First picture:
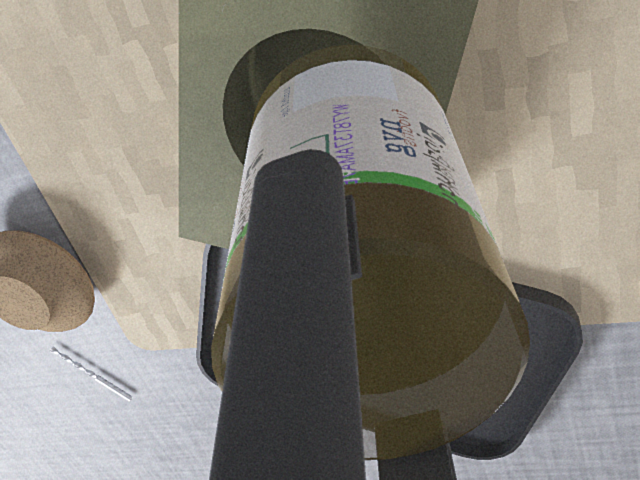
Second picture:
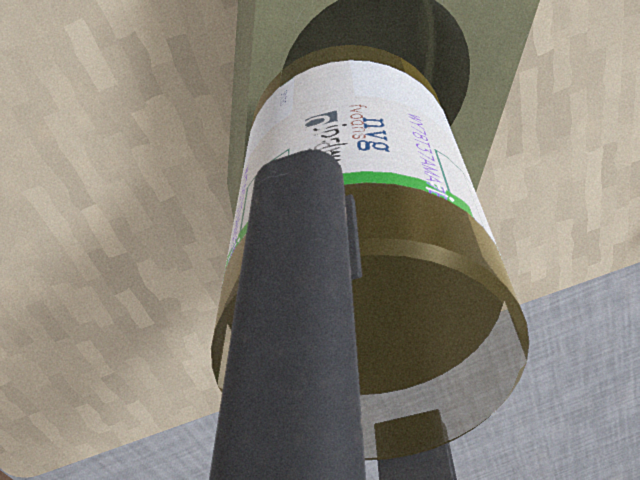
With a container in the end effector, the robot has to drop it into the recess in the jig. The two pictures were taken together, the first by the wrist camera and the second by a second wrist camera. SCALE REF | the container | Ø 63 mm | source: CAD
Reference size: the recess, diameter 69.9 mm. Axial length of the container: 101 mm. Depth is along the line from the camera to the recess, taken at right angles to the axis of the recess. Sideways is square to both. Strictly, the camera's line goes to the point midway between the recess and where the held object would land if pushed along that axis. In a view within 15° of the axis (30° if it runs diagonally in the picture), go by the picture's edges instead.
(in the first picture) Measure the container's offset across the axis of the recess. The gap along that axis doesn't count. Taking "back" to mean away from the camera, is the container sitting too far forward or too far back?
too far forward
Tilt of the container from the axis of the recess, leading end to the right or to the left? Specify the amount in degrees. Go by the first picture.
11° left
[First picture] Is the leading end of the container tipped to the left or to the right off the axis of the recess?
Left
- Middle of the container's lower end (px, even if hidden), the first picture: (347, 137)
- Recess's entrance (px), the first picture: (313, 124)
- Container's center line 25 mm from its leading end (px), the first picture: (351, 176)
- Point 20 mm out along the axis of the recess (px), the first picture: (301, 149)
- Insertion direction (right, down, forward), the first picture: [0.20, -0.57, 0.80]
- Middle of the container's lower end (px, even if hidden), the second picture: (347, 137)
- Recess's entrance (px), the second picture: (376, 89)
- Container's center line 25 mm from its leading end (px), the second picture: (350, 176)
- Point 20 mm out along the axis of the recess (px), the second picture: (393, 113)
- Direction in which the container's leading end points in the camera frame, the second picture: [0.00, -0.59, 0.81]
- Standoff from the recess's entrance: 21 mm
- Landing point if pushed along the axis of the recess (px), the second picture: (333, 110)
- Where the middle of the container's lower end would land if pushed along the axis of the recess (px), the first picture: (356, 111)
